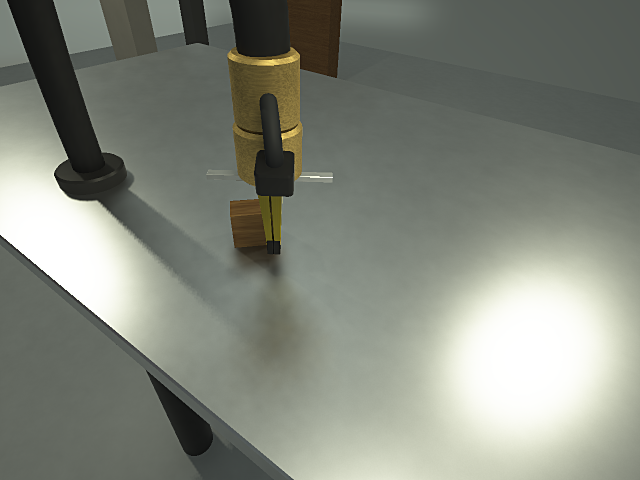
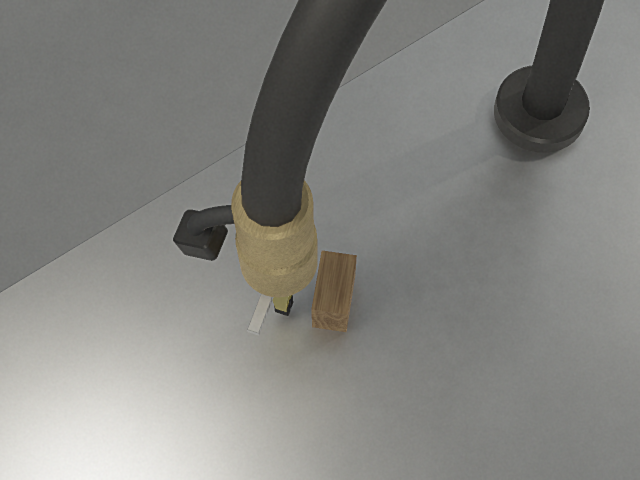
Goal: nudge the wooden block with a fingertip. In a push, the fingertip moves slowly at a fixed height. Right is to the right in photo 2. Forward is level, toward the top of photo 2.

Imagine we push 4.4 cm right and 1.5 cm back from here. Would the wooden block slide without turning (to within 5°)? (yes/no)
no
